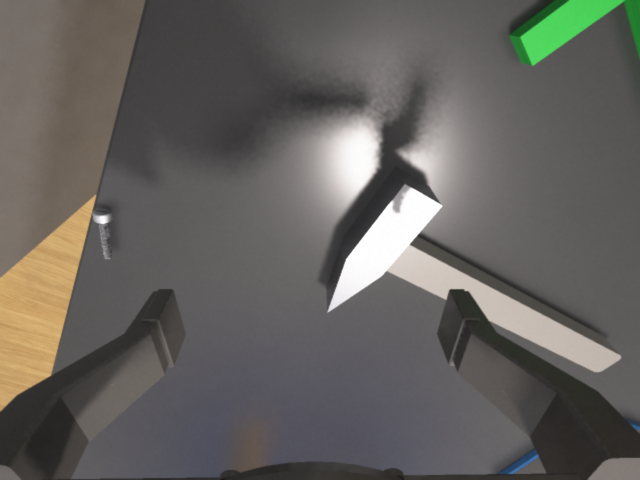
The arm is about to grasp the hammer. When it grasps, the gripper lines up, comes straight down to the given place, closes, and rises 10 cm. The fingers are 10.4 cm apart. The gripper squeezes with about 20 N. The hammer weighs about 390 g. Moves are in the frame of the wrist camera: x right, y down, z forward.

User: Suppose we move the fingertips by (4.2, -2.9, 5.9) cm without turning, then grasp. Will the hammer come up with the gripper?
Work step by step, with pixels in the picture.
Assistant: Open fingertips: (297, 238) and (481, 239)
Their height above the table: 1.9 cm
Way in: clear.
The fingers overlap it by 0.5 cm from their tips.
Width at the pads: 4.0 cm
Once gripped, the pads press on it head-on.
Weight: about 390 g
Center of mass: (395, 247), 1.5 cm horizontally from the middle of where it's gripped
The pads can hold that.
Answer: Yes
